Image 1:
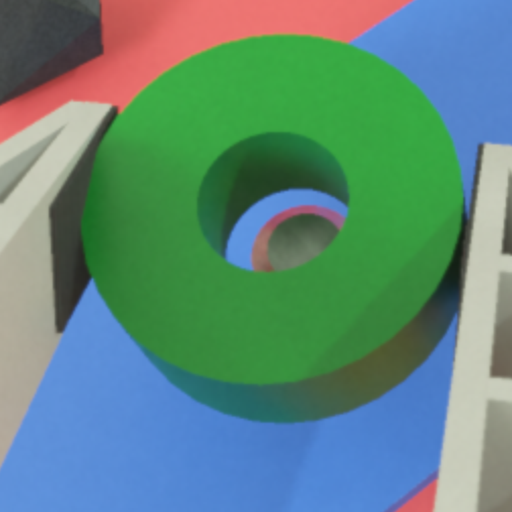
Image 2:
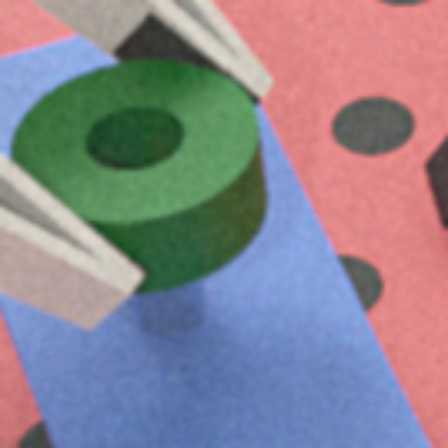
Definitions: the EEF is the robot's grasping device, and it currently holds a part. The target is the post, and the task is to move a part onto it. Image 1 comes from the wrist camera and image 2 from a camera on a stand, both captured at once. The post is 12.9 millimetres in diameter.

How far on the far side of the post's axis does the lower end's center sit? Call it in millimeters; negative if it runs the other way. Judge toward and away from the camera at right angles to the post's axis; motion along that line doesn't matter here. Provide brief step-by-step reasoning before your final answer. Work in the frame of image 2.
Image 2: lower end at (147, 211), post at (155, 225)
Image 1: lower end at (296, 253), post at (305, 247)
Let g be the gap along the axis, d the offset away from image 2's camera, and s the offset to the right in image 2
s ≈ -1.0 mm
In image 2 it looks 2.5 mm out along the axis: 0.69 g + 0.73 d = 2.5
In image 1 it looks -1.2 mm across the axis (right is positive): -0.96 d - 0.29 s = -1.2
Solving: g = 2.0 mm, d = 1.6 mm
=> +1.6

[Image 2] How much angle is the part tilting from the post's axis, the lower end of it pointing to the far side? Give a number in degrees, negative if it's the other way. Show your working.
If it were straight, the part would be seen about 44° from end-on
It's seen about 49° from end-on
Its upper end leans 49 - 44 = 5° to the far side, so its lower end points to the near side
=> -5

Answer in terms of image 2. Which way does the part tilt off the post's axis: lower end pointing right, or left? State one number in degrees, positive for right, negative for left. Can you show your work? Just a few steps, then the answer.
Lower end at (147, 211)
10 mm back along its center line: (139, 165)
If it were straight, that would be at (140, 169)
The difference has a component of 0.7 px left
At about 6.25 px/mm, that's 0.7 / 6.25 = 0.1 mm
Its upper end leans asin(0.1 / 10) = 1° that way, so its lower end points right
=> +1

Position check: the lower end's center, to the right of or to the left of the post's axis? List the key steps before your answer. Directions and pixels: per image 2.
Lower end at (147, 211), post at (155, 225)
Gap along the axis ≈ 2.0 mm
Pushed straight on, it lands at (148, 219)
Its miss has a component of 6.3 px left
Scale that way ≈ 6.16 px/mm
Offset = 6.3 / 6.16 = 1.0 mm
=> Left

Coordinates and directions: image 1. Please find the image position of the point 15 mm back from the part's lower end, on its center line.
(274, 203)

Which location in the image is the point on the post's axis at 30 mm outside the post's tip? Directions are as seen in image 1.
(285, 125)

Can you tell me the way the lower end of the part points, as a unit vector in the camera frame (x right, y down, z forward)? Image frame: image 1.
[-0.01, 0.39, 0.92]

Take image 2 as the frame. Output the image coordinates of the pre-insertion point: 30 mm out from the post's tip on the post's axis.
(136, 96)

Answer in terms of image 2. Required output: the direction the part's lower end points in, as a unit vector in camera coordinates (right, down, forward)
[0.02, 0.78, 0.63]

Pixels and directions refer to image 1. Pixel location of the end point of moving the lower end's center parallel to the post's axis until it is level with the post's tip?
(297, 260)

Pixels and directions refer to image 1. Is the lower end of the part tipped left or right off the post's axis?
Right
